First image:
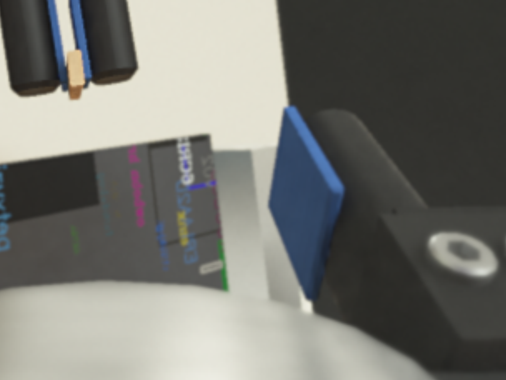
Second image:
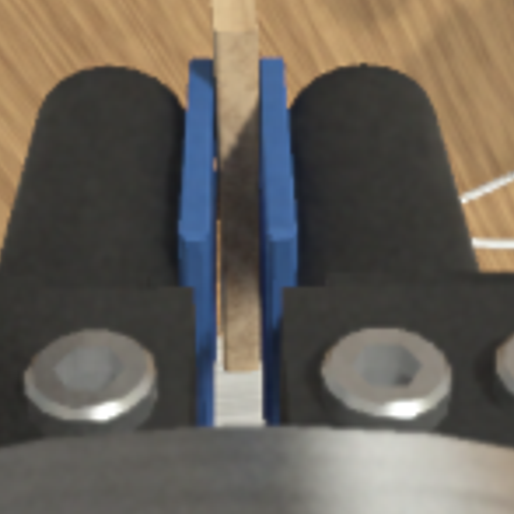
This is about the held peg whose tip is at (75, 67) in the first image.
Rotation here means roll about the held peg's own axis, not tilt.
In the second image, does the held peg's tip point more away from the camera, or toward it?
away
